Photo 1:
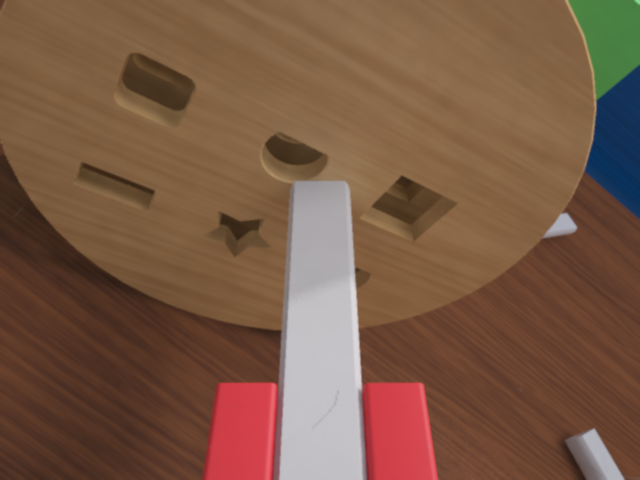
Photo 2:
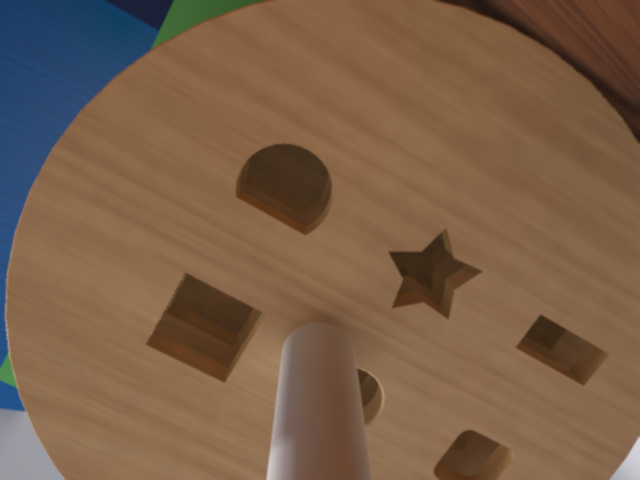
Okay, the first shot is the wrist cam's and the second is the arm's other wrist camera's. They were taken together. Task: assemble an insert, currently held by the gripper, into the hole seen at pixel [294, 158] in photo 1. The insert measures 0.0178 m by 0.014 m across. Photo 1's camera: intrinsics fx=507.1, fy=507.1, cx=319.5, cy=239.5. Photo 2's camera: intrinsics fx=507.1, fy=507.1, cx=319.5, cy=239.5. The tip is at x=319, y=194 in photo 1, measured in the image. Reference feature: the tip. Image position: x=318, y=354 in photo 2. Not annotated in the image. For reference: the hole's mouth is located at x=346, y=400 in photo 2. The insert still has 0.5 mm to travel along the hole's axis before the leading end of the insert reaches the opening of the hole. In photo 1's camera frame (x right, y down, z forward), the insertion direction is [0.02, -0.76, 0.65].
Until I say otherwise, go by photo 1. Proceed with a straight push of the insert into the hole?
Not yet. Tilt the insert's rear end 2 deg farther from the camera, pivoting on its tip. Roll it 31 deg clockwise, as seen from its rear end. Move the insert 8 mm left and 13 mm closer to the camera. Then push it straight in.
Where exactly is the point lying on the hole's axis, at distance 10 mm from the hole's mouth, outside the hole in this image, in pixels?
x=292, y=182
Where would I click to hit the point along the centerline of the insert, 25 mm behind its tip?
x=319, y=258
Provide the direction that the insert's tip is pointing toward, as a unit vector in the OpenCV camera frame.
[0.00, -0.73, 0.68]
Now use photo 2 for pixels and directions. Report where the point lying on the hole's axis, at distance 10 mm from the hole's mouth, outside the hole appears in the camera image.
x=350, y=425
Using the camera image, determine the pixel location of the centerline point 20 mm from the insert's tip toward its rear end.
x=318, y=406
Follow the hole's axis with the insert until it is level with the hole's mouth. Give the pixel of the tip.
x=318, y=353
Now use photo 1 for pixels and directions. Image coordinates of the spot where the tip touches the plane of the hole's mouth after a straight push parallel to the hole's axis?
x=320, y=193
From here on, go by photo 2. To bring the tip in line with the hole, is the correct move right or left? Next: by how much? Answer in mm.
6 mm right
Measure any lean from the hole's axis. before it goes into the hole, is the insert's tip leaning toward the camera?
yes
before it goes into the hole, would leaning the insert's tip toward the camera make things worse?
yes
